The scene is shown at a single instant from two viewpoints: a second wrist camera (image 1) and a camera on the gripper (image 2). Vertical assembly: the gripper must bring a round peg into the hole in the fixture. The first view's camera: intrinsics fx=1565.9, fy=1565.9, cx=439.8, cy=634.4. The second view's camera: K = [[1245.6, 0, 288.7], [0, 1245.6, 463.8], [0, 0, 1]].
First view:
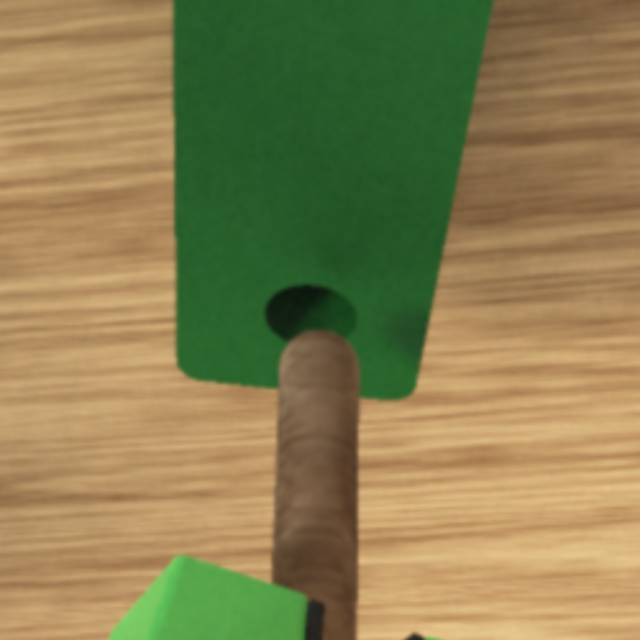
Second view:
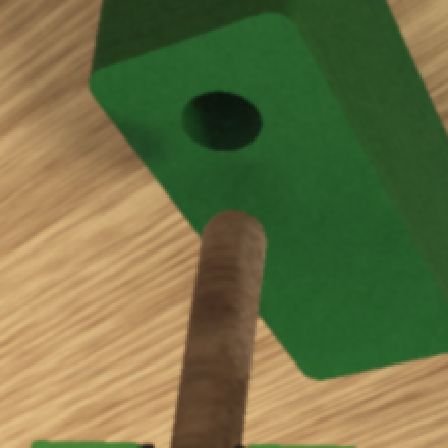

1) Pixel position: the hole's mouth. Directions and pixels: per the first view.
(311, 316)
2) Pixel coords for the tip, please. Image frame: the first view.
(320, 339)
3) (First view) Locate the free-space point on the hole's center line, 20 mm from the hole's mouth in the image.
(295, 506)
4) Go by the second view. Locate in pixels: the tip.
(236, 218)
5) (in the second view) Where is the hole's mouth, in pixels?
(221, 121)
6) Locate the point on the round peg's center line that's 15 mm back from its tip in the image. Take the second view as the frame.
(220, 338)
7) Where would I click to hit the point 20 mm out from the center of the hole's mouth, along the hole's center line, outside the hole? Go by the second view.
(207, 279)
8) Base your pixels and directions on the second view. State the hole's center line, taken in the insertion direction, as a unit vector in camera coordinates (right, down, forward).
[0.04, -0.86, 0.50]
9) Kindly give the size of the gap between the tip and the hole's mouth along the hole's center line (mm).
7.5
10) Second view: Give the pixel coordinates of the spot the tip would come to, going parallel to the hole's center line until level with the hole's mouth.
(240, 163)
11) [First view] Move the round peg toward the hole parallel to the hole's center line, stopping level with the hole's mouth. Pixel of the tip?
(325, 270)
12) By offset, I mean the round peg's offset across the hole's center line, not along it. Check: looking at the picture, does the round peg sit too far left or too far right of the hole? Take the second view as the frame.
Too far right
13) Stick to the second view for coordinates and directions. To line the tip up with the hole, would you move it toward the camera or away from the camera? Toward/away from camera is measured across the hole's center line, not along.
Toward
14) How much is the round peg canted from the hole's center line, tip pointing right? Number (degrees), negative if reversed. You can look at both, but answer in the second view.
+2.5
